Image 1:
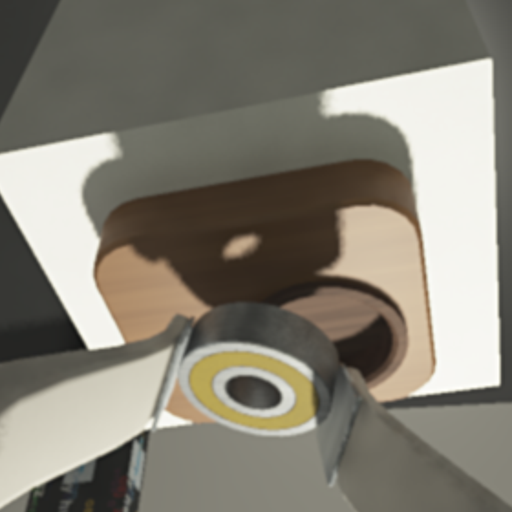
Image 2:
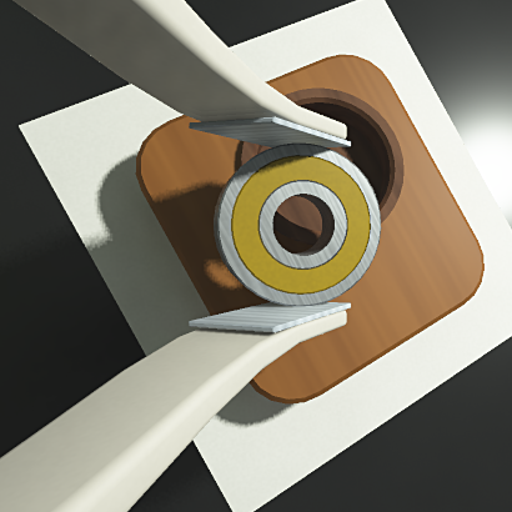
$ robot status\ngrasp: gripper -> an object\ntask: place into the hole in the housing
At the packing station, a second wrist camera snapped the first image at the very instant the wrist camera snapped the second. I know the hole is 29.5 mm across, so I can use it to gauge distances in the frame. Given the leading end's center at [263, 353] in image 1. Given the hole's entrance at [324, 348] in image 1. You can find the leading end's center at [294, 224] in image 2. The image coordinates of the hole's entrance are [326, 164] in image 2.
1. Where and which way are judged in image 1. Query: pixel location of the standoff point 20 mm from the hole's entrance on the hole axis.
[328, 425]

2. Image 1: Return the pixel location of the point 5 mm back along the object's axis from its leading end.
[258, 374]

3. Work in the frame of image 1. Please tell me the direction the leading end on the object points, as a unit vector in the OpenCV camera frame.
[0.20, -0.72, 0.67]

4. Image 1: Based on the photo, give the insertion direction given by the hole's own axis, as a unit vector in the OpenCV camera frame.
[0.02, -0.68, 0.73]

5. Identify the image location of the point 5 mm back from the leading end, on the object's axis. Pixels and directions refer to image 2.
[299, 224]

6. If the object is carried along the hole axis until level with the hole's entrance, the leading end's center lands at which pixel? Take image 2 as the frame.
[289, 233]

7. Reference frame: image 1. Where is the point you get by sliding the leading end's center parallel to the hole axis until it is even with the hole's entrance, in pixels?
[264, 309]

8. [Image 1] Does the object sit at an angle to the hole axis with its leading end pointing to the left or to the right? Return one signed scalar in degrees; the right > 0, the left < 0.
11

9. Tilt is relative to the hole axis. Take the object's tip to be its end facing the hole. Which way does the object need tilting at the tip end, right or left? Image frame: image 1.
Left

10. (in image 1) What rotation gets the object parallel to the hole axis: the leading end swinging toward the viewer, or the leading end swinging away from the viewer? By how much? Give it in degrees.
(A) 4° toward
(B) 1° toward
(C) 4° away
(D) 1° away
C

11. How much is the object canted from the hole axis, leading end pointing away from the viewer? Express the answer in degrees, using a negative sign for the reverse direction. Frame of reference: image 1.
-4

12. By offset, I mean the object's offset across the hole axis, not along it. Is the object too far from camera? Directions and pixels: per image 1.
No

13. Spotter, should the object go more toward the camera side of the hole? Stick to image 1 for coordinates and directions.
No
